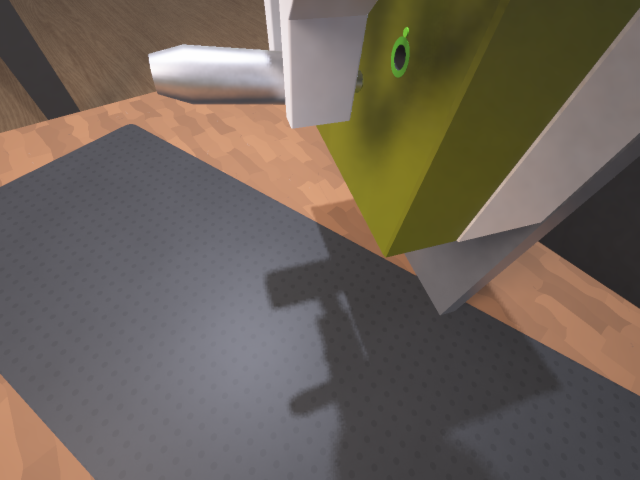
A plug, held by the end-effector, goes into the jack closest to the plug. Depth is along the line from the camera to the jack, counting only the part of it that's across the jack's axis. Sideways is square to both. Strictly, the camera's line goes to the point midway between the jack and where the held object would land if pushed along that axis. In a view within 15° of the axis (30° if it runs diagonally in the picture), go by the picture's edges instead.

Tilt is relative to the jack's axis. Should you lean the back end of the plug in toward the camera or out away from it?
away

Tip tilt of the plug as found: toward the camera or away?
As found, the tip is tilted 4° away from the camera.

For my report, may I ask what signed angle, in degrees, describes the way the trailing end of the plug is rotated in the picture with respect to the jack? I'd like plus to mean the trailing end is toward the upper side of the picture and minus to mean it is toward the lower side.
+5°

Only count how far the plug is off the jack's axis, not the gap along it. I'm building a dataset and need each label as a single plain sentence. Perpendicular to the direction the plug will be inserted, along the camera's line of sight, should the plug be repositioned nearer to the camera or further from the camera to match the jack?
It should be repositioned nearer to the camera.

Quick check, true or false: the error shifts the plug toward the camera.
False

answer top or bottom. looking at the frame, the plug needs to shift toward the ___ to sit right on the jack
top

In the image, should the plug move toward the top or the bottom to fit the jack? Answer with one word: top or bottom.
top

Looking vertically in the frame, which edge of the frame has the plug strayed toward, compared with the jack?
The bottom edge
